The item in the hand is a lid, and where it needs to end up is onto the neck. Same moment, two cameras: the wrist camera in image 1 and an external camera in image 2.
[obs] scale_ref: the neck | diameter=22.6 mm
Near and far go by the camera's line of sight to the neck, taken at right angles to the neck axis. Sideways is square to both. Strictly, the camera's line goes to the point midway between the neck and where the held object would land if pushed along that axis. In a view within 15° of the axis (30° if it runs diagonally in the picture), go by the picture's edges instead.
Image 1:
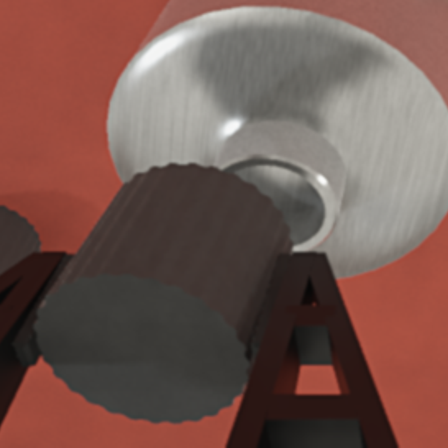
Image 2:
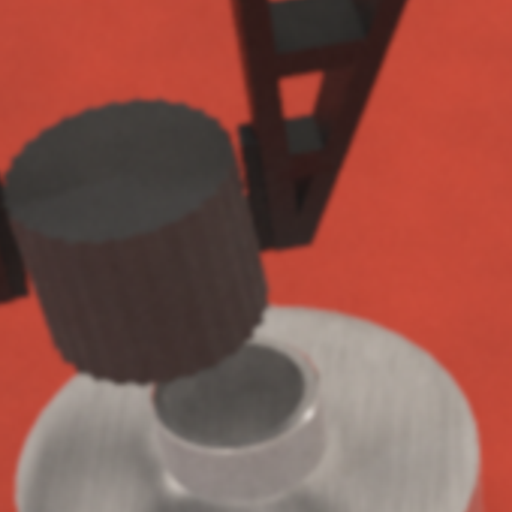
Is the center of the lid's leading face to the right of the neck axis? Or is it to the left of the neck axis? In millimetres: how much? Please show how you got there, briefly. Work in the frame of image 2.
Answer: Leading end at (160, 311), neck at (235, 390)
Gap along the axis ≈ 11.4 mm
Pushed straight on, it lands at (174, 376)
Its miss has a component of 56.7 px to the left
Scale that way ≈ 7.65 px/mm
Offset = 56.7 / 7.65 = 7.4 mm
Final answer: 7.4 mm left

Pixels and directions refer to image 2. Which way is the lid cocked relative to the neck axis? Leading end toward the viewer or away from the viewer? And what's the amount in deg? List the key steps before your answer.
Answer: If it were straight, the lid would be seen about 50° from end-on
It's seen about 52° from end-on
Its rear end leans 52 - 50 = 2° away from the viewer, so its leading end points toward the viewer
Final answer: 2 deg toward

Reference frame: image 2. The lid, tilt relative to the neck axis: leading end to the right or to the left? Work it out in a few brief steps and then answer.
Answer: Leading end at (160, 311)
20 mm back along its center line: (122, 184)
If it were straight, that would be at (133, 186)
The difference has a component of 10.2 px to the left
At about 8.36 px/mm, that's 10.2 / 8.36 = 1.2 mm
Its rear end leans asin(1.2 / 20) = 3° that way, so its leading end points to the right
Final answer: Right

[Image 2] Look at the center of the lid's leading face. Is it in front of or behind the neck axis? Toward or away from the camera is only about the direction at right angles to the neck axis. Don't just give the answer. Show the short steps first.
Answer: Image 2: leading end at (160, 311), neck at (235, 390)
Image 1: leading end at (202, 236), neck at (270, 208)
Let g be the gap along the axis, d the offset away from image 2's camera, and s the offset to the right in image 2
s ≈ -7.4 mm
In image 2 it looks 11.5 mm out along the axis: 0.73 g + 0.68 d + 0.01 s = 11.5
In image 1 it looks 6.6 mm out along the axis: 0.7 g - 0.67 d - 0.23 s = 6.6
Solving: g = 11.5 mm, d = 4.7 mm
Final answer: Behind

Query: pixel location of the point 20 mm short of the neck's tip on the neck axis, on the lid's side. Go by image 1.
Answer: (240, 301)

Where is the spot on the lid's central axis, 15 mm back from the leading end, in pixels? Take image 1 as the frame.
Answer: (164, 310)

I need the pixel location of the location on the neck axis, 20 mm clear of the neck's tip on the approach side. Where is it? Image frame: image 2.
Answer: (213, 273)

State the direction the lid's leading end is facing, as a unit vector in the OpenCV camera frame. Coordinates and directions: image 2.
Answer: [0.10, 0.66, 0.75]

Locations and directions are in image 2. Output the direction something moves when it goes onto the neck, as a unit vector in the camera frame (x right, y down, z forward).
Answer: [0.03, 0.64, 0.76]

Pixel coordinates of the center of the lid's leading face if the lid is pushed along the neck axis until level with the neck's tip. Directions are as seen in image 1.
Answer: (222, 186)
